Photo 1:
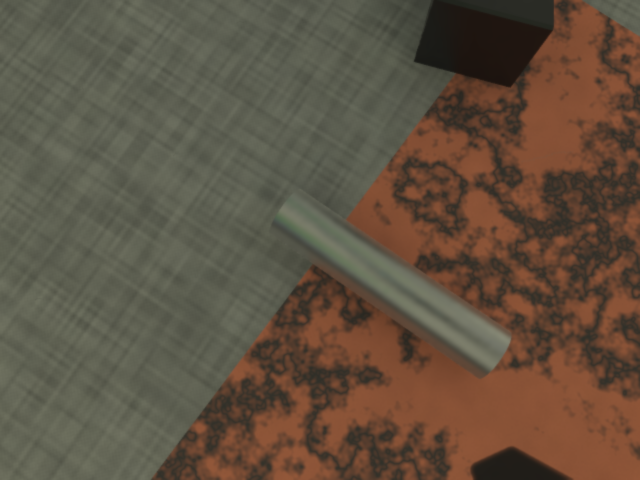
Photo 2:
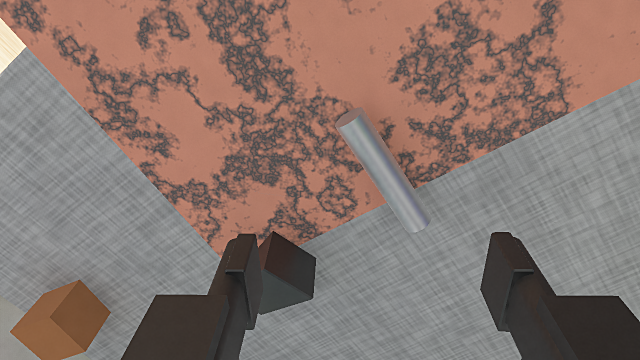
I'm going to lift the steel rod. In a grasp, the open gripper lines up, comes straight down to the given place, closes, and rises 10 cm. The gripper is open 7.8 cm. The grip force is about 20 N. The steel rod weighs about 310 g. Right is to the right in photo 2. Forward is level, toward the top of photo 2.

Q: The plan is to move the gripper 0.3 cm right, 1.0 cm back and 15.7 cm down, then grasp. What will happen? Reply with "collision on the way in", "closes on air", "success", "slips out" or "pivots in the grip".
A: success

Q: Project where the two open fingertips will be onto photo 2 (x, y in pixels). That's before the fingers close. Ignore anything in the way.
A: (302, 127) and (414, 125)

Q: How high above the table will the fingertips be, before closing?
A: 0.8 cm

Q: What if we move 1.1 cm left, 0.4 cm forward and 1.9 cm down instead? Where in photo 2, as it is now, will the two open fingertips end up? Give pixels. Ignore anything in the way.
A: (240, 222) and (442, 221)

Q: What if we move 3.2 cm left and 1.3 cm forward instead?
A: (165, 230) and (395, 228)

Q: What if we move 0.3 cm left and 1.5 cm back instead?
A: (255, 293) and (468, 293)

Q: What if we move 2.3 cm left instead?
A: (195, 260) and (416, 260)

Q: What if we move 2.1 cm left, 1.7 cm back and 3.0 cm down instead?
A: (228, 247) and (406, 247)
